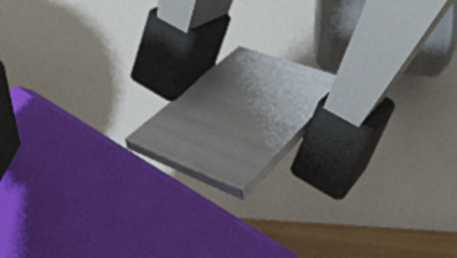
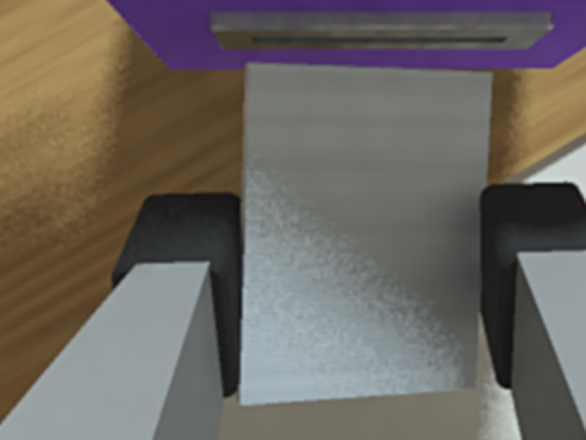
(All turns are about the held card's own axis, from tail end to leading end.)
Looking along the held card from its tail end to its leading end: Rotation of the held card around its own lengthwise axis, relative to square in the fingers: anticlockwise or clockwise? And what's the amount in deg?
17.5° clockwise
